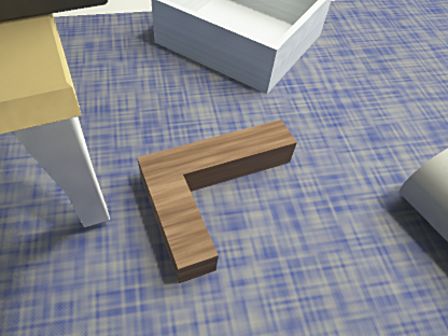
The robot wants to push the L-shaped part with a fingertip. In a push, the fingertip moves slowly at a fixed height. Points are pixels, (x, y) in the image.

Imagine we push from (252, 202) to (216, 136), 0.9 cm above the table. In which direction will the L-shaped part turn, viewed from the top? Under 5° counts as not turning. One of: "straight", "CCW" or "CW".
CCW
